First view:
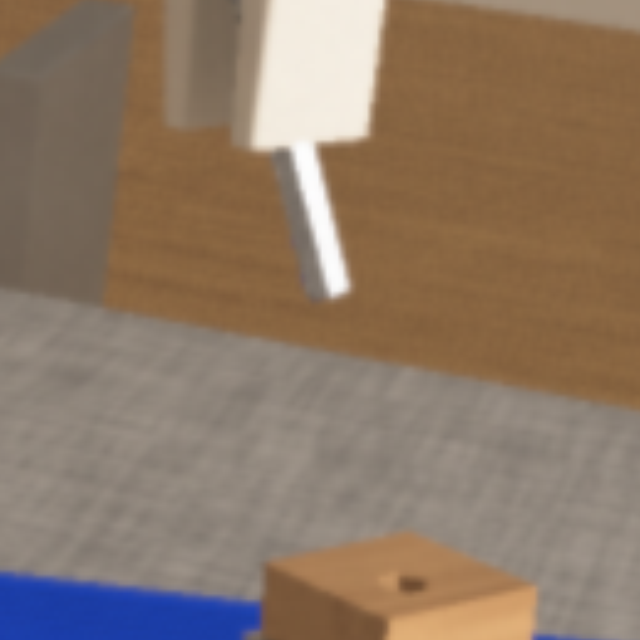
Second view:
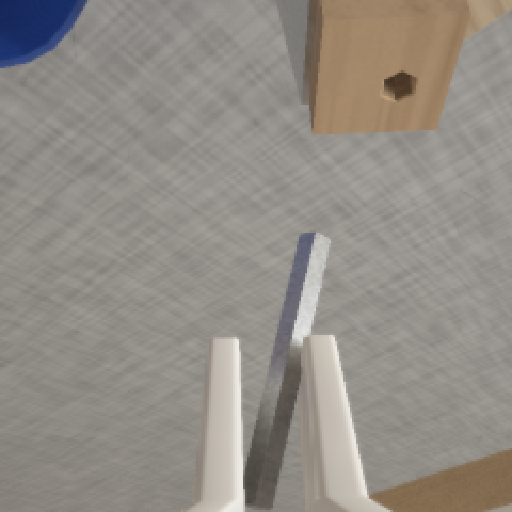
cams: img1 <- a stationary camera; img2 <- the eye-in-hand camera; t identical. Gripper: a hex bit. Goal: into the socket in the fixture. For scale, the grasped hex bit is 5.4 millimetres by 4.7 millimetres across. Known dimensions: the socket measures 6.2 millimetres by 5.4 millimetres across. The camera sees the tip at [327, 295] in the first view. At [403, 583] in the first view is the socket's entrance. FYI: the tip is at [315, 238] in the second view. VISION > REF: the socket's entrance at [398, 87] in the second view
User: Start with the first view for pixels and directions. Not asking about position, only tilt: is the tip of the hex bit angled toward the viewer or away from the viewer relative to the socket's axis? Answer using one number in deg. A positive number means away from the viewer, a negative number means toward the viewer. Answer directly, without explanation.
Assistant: -4
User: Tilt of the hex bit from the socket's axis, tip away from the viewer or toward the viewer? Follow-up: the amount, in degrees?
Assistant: toward, 4 degrees
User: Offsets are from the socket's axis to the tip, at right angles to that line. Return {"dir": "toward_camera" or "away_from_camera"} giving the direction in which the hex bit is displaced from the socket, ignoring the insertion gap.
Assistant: {"dir": "away_from_camera"}
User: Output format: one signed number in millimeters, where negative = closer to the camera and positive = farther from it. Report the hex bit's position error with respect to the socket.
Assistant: 12.5
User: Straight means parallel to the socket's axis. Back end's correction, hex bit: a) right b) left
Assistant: a
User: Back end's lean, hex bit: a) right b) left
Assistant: b
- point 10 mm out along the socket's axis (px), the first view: [410, 505]
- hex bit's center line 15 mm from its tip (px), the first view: [298, 177]
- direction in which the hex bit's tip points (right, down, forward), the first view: [0.27, 0.94, 0.20]
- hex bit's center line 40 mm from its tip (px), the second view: [257, 494]
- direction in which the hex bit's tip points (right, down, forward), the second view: [0.23, -0.93, 0.29]
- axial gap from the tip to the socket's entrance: 32.3 mm
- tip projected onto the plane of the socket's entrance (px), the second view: [300, 92]
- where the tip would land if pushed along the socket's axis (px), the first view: [311, 542]
